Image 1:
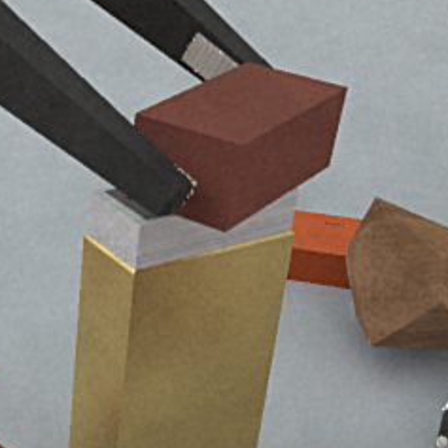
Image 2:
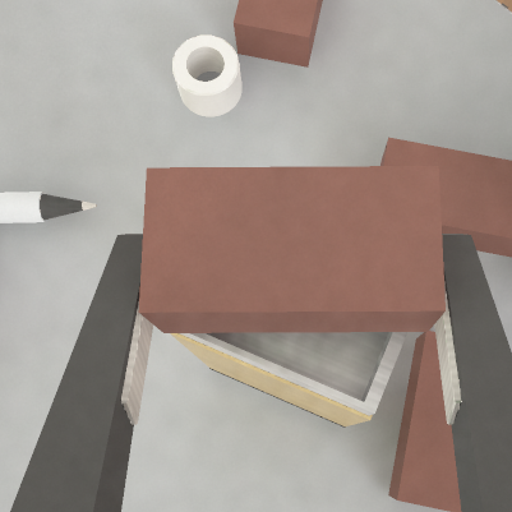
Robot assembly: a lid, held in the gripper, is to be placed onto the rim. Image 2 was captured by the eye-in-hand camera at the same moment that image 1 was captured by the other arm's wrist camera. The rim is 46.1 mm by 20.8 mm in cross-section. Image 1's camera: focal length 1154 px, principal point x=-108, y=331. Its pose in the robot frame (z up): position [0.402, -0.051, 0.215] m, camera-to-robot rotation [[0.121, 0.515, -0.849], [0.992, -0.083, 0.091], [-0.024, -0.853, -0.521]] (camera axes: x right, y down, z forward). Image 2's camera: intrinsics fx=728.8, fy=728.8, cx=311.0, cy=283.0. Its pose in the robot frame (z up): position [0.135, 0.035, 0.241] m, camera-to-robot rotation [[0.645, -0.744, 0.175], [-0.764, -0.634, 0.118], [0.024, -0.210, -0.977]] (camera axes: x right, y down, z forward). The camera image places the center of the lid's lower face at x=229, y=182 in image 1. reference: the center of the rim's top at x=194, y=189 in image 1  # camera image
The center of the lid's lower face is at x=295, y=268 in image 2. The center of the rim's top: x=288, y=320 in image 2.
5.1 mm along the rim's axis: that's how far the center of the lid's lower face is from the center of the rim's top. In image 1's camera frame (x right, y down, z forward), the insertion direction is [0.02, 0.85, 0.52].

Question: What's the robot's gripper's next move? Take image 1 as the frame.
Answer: Tilt the lid's back end 2° left, pivoting on its bottom. Roll it 23° clockwise, as seen from its back end. Move the lid 8.0 mm left and 5.5 mm away from the camera. Then guide it straight on.

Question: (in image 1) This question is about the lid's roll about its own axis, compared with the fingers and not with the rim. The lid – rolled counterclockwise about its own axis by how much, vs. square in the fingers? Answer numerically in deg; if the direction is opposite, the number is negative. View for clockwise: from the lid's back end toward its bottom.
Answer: 0
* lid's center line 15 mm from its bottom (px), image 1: x=241, y=122
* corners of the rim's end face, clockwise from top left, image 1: x=90, y=191, x=243, y=157, x=298, y=187, x=139, y=224
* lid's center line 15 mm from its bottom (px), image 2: x=293, y=246
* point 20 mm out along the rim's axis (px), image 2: x=288, y=301
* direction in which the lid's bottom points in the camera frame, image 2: [0.01, 0.24, 0.97]
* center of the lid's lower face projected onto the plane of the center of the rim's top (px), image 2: x=295, y=273
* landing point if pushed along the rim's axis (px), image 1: x=227, y=201

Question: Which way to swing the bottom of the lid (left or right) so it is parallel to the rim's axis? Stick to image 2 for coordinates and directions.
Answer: left

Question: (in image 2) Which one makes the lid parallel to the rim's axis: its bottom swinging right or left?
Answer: left
